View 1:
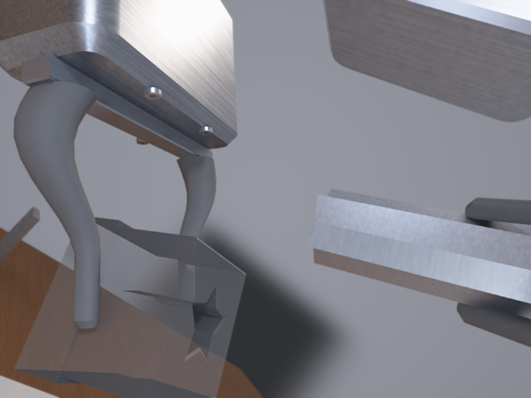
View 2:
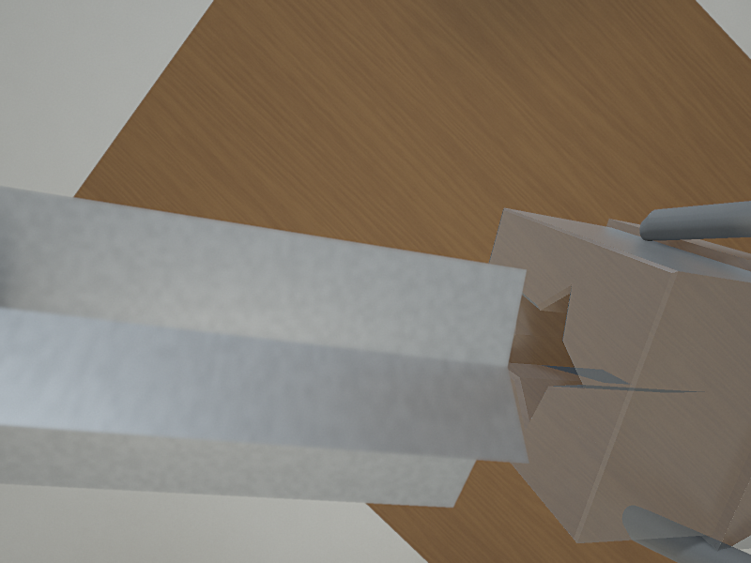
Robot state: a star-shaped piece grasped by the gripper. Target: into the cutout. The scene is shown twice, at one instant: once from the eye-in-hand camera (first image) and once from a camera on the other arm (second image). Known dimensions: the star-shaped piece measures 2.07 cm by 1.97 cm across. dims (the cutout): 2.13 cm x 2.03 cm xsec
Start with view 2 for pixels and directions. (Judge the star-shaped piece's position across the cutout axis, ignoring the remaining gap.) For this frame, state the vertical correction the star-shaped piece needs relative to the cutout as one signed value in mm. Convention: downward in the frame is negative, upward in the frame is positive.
+3.3 mm
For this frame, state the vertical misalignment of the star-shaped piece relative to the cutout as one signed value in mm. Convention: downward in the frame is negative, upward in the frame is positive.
-3.3 mm
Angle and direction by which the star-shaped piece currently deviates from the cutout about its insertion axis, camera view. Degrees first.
2.7° clockwise
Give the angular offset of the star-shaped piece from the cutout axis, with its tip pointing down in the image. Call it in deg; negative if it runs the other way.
2.3
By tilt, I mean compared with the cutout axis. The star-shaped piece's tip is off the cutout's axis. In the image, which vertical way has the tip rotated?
Down
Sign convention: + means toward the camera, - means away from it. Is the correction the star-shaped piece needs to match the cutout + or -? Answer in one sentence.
The correction is -.
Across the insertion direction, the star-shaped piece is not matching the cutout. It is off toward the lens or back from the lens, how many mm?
Toward the lens, 31.2 mm.
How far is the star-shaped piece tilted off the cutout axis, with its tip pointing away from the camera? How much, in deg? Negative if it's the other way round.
-6.7
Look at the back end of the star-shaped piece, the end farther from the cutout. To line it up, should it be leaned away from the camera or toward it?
Toward it
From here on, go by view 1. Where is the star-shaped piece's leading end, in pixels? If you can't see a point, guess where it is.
(319, 224)
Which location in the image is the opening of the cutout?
(207, 324)
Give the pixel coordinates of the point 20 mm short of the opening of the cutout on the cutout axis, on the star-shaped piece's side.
(274, 339)
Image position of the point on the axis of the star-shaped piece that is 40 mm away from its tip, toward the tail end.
(493, 263)
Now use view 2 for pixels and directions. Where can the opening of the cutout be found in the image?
(532, 349)
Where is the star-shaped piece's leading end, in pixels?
(472, 375)
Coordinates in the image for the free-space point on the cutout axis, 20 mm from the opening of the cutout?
(415, 339)
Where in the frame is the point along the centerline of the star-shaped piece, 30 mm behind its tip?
(71, 331)
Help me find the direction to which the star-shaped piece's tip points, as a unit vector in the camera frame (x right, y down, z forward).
[0.97, 0.14, 0.21]
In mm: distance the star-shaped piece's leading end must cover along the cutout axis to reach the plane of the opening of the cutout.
28.8 mm
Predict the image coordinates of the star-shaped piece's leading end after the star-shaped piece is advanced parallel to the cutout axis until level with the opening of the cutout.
(726, 391)
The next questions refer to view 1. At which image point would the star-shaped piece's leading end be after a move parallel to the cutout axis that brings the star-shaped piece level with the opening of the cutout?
(222, 214)
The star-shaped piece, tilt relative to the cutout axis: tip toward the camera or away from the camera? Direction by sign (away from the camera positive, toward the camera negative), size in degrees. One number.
0.8
